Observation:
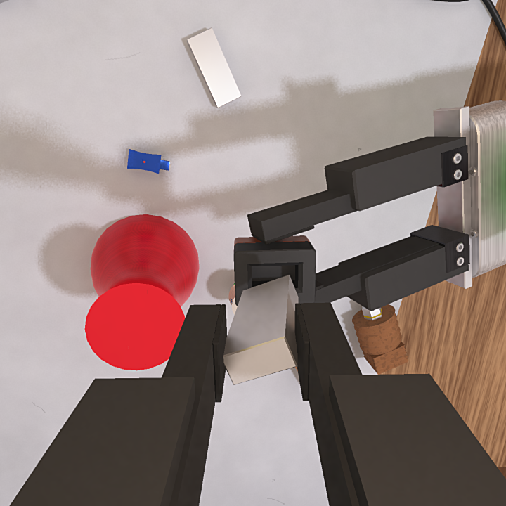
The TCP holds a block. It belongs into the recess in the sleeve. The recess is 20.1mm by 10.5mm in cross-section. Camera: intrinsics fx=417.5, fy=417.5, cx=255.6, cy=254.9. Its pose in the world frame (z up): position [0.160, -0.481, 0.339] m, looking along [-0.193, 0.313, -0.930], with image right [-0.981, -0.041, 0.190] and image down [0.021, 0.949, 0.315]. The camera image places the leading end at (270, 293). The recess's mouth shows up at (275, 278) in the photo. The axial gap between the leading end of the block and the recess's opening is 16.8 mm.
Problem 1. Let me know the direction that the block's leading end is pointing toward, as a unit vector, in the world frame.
[-0.29, 0.02, -0.96]
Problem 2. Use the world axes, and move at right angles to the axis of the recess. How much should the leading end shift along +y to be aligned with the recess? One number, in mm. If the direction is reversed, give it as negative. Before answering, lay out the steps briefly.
Move right ≈ 3.2 mm, along [-0.96, -0.25, 0.14]
Move farther from the camera ≈ 0.7 mm, along [-0.25, 0.97, 0.06]
y: 3.2 × -0.25 + 0.7 × 0.97 = -0.1 mm
Final answer: -0.1
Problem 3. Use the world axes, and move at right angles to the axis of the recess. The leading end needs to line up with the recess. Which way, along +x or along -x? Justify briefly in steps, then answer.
Move right ≈ 3.2 mm, along [-0.96, -0.25, 0.14]
Move farther from the camera ≈ 0.7 mm, along [-0.25, 0.97, 0.06]
x: 3.2 × -0.96 + 0.7 × -0.25 = -3.2 mm
Final answer: -x
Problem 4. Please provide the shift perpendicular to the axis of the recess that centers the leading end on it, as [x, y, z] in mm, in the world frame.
[-3.3, -0.1, 0.5]
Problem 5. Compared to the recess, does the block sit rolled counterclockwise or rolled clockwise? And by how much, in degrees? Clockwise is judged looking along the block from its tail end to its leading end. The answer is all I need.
counterclockwise, 21°
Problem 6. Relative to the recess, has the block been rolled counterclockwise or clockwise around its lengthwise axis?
counterclockwise
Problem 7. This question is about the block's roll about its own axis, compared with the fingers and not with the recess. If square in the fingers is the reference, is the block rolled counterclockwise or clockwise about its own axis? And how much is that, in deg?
counterclockwise, 21°
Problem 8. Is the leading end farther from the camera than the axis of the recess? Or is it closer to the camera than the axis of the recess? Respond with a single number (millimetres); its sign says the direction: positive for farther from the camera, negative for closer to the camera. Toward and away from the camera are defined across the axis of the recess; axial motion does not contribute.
-0.7
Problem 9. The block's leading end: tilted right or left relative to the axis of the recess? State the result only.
right
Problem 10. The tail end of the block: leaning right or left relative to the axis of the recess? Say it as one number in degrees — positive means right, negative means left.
-8
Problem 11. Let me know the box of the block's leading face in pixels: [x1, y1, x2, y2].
[243, 274, 298, 311]
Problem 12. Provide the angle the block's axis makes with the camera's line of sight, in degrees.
23°
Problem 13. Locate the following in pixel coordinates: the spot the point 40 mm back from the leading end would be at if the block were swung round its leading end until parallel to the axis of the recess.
(280, 344)
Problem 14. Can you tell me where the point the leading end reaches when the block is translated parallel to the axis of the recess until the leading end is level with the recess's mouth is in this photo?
(267, 278)
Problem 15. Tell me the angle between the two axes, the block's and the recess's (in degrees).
8°
